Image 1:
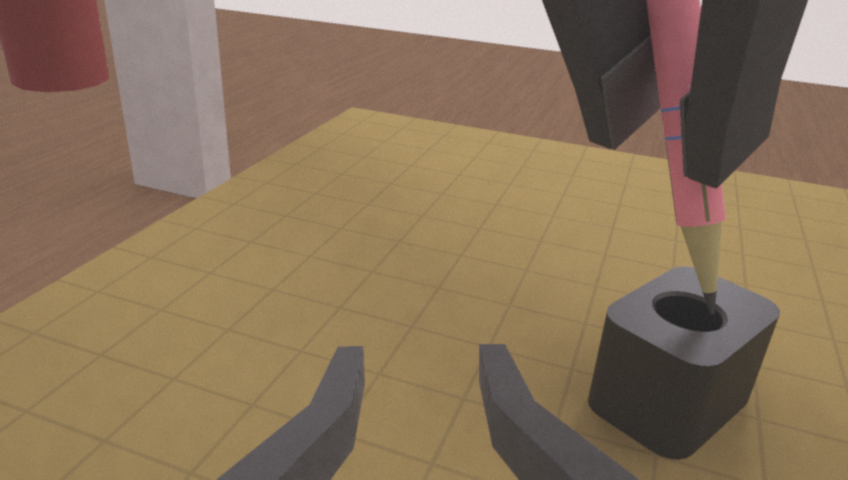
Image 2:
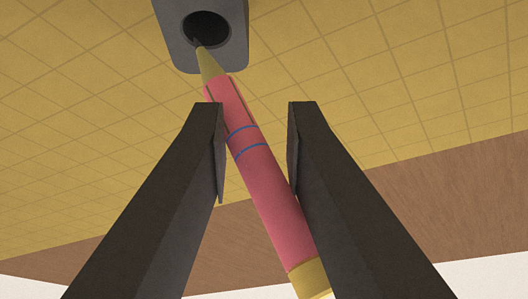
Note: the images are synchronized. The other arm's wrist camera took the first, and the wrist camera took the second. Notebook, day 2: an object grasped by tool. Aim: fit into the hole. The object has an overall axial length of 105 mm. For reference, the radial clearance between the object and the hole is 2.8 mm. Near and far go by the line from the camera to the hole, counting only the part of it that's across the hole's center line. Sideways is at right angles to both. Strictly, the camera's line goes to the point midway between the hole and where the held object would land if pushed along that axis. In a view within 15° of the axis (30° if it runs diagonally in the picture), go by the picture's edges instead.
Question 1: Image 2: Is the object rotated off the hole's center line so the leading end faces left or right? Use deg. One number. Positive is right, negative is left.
-23

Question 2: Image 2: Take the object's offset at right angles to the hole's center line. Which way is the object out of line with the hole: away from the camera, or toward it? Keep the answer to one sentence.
It is out of line away from the camera.
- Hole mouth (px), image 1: [689, 310]
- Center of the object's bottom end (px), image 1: [712, 313]
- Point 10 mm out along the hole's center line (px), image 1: [698, 279]
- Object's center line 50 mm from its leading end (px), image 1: [689, 130]
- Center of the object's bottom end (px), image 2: [194, 38]
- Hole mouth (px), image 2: [205, 31]
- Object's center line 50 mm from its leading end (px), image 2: [244, 139]
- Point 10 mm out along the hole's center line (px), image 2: [204, 50]
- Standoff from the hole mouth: 0.4 mm
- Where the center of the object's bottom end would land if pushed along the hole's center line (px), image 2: [194, 37]
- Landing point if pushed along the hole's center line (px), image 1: [711, 314]

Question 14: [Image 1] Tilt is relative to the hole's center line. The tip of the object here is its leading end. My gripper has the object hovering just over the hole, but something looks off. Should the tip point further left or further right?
Further left.

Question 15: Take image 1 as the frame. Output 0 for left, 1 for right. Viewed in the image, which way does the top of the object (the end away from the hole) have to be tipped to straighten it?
1
